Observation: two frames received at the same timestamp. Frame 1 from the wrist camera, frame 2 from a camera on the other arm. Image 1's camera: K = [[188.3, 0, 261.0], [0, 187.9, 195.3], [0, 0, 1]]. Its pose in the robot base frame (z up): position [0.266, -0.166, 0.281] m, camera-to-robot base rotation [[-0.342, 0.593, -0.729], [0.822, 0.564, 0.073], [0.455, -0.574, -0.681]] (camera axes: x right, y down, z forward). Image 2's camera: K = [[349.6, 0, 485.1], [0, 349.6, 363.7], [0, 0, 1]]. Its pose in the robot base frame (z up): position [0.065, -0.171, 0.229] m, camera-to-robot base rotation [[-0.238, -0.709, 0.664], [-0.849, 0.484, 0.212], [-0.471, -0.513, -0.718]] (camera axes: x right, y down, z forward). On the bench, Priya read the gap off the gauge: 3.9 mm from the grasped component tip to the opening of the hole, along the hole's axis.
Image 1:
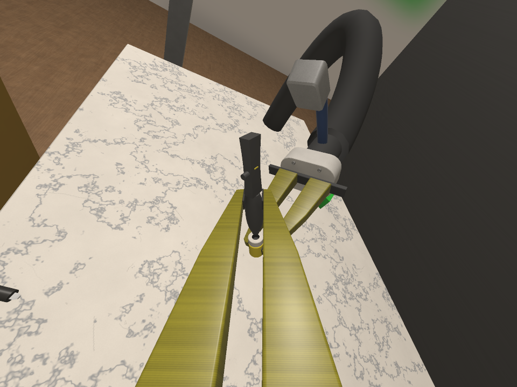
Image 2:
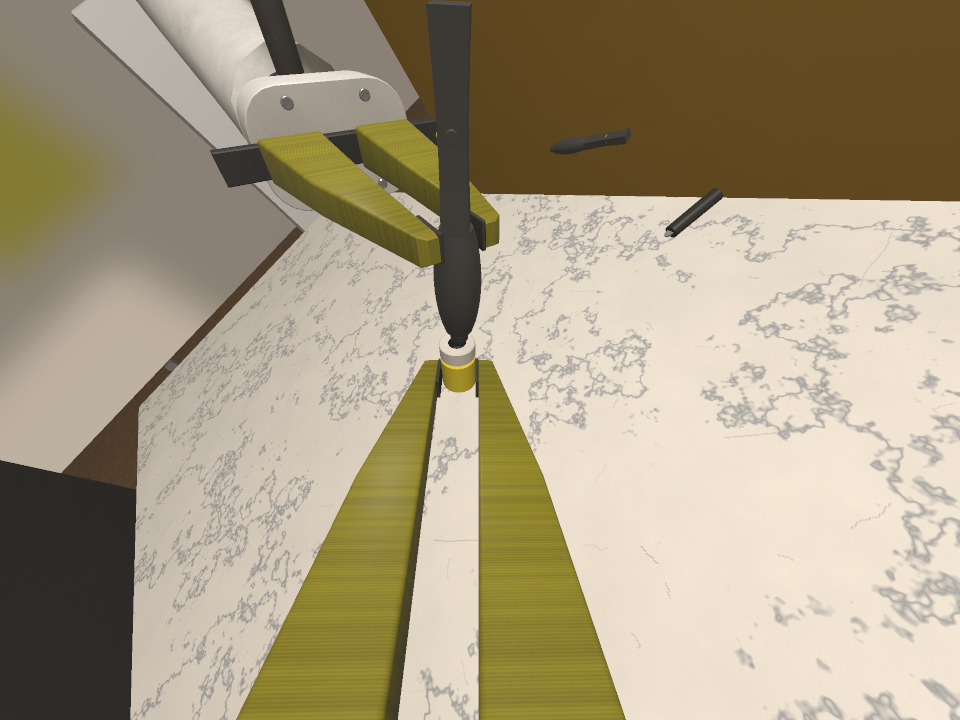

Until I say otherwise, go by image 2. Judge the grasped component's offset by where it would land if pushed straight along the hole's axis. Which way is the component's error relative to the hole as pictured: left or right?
Right

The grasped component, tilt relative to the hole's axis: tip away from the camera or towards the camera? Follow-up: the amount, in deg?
2° away

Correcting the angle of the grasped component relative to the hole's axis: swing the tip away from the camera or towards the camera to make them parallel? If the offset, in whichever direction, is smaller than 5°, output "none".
none

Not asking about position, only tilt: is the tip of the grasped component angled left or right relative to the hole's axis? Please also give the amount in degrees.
1° left

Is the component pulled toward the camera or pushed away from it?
pulled

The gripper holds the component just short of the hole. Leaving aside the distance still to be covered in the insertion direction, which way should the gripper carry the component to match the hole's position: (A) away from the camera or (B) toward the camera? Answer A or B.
A
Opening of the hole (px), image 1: [255, 236]
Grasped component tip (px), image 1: [255, 232]
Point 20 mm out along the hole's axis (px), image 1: [254, 221]
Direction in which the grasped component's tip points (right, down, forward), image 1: [0.02, 0.80, 0.60]
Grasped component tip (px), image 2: [459, 338]
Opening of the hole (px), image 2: [457, 342]
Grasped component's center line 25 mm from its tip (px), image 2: [457, 282]
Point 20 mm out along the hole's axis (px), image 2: [454, 300]
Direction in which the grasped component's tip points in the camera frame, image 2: [-0.04, 0.67, 0.75]
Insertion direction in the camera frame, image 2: [-0.01, 0.69, 0.73]
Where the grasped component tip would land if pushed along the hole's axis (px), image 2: [459, 345]
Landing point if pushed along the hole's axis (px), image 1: [255, 235]

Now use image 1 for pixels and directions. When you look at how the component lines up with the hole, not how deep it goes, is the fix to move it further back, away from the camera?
No

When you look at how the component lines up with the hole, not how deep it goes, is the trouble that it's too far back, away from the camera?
Yes
